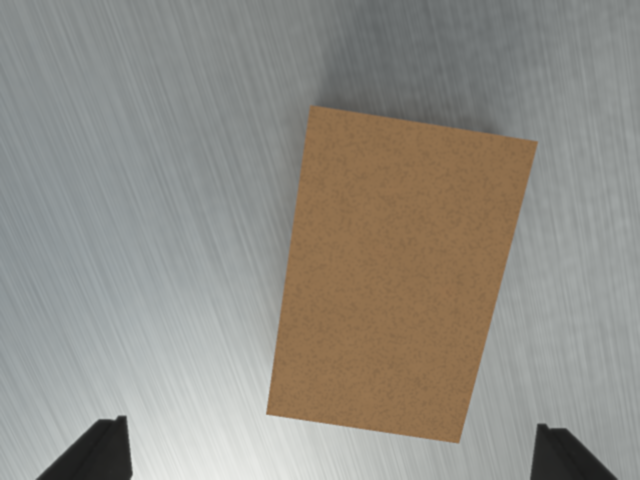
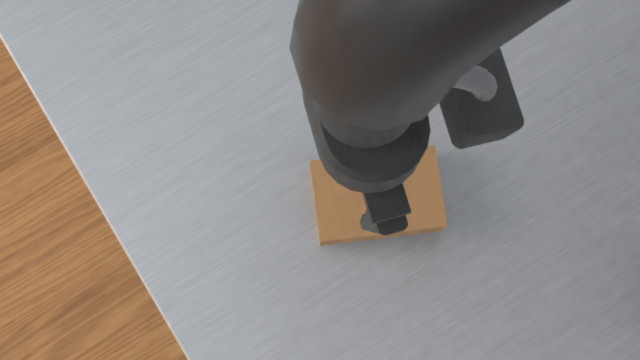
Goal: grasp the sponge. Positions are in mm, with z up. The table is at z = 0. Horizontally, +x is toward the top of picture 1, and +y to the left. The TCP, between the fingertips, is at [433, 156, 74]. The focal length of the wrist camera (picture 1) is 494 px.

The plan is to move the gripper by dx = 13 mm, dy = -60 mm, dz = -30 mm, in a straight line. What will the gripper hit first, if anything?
Nothing

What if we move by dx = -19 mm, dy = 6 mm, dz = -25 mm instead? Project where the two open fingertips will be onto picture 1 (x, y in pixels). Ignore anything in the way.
[152, 442] and [462, 449]

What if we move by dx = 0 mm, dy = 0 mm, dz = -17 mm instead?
[160, 396] and [503, 402]
